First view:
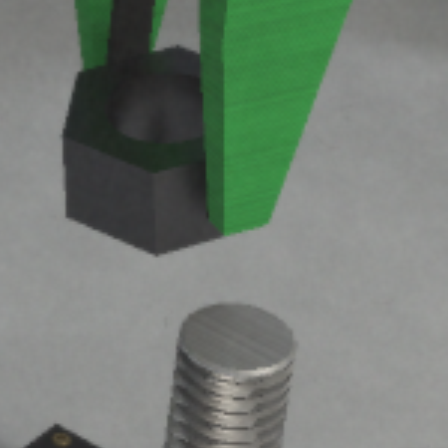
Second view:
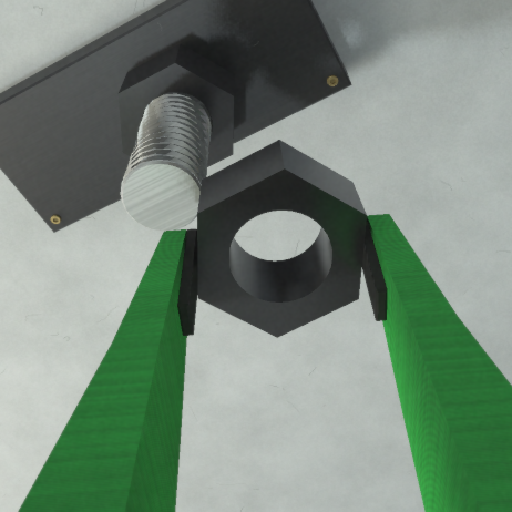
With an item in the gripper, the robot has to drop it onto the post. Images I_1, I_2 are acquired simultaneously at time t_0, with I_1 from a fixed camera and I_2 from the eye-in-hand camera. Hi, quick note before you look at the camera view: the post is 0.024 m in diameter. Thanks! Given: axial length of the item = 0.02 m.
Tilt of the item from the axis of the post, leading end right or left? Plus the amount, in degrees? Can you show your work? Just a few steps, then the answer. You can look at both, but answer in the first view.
Leading end at [168, 190]
20 mm back along its center line: [166, 108]
If it were straight, that would be at [178, 106]
The difference has a component of 11.9 px left
At about 5.08 px/mm, that's 11.9 / 5.08 = 2.3 mm
Its back end leans asin(2.3 / 20) = 7° that way, so its leading end points right
Final answer: Right, 7°
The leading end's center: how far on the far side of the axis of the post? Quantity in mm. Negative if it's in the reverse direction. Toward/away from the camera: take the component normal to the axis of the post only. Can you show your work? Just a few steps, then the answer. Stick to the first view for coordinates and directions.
The first view: leading end at [168, 190], post at [238, 336]
The second view: leading end at [276, 219], post at [162, 198]
Let g be the gap along the axis, d the offset away from the first view's camera, and s the offset to the right in the first view
s ≈ -17.6 mm
In the first view it looks 27.1 mm out along the axis: 0.8 g + 0.6 d + 0.01 s = 27.1
In the second view it looks 29.9 mm across the axis (right is positive): 0.96 d - 0.29 s = 29.9
Solving: g = 14.7 mm, d = 25.8 mm
Final answer: 25.8
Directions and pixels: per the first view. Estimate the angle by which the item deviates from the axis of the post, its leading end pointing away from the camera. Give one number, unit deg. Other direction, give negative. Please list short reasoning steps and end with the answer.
If it were straight, the item would be seen about 56° from end-on
It's seen about 53° from end-on
Its back end leans 56 - 53 = 3° toward the camera, so its leading end points away from the camera
Final answer: 3
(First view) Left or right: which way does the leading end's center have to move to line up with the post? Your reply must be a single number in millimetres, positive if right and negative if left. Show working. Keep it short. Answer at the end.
Leading end at [168, 190], post at [238, 336]
Gap along the axis ≈ 14.7 mm
Pushed straight on, it lands at [161, 249]
Its miss has a component of 88.0 px left
Scale that way ≈ 5.0 px/mm
Offset = 88.0 / 5.0 = 17.6 mm
Final answer: 17.6
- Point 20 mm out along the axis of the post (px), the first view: [250, 253]
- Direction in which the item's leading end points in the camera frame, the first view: [0.07, 0.80, 0.60]
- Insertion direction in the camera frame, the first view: [-0.05, 0.82, 0.57]
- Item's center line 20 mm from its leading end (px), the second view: [280, 256]
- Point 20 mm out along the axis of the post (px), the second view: [153, 239]
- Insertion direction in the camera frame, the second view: [-0.03, -0.49, 0.87]
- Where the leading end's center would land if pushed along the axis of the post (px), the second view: [273, 191]
